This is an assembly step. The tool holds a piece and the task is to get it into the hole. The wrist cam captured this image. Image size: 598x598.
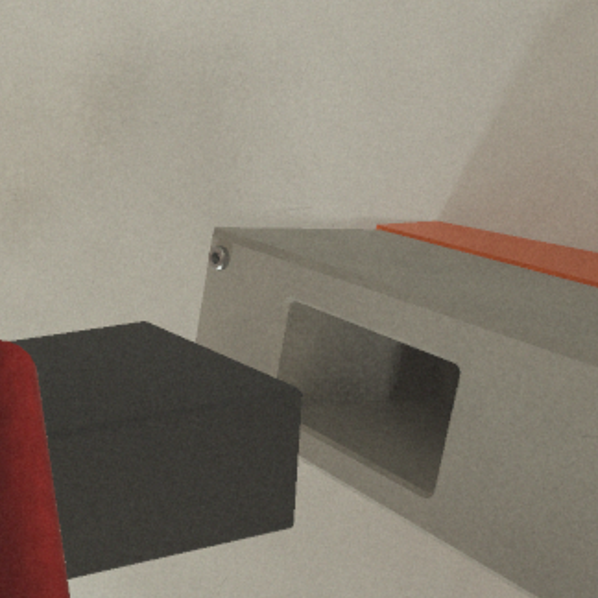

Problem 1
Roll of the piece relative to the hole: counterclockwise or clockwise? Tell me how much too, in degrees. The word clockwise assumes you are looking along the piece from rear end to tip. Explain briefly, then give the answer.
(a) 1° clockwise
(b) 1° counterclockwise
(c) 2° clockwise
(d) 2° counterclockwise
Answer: Across its tip, its midline runs from [213, 470] to [218, 356]
Matched to the hole, that would run from [212, 469] to [219, 356]
So it's rolled about 2° counterclockwise
=> d
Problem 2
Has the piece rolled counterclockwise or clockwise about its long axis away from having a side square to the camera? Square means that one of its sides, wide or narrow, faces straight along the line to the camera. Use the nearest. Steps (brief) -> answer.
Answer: Across its tip, its midline runs from [213, 470] to [218, 356]
Square to the camera, that would run from [233, 476] to [198, 354]
So it's rolled about 28° clockwise
=> clockwise
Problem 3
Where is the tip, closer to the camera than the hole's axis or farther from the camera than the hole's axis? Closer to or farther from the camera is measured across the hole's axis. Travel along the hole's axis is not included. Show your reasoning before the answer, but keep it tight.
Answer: Tip at [215, 414], hole at [351, 388]
Gap along the axis ≈ 33.6 mm
Pushed straight in, it lands at [384, 406]
Its miss has a component of 29.8 px closer to the camera
Scale that way ≈ 4.67 px/mm
Offset = 29.8 / 4.67 = 6.4 mm
=> closer
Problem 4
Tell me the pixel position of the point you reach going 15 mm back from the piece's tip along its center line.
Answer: [135, 429]
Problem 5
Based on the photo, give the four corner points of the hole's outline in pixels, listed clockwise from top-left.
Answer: [287, 299], [457, 366], [429, 496], [267, 406]
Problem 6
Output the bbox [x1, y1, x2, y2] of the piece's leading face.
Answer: [147, 326, 302, 519]
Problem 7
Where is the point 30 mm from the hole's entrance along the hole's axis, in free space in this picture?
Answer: [206, 394]
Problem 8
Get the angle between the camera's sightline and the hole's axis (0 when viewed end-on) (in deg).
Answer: 46
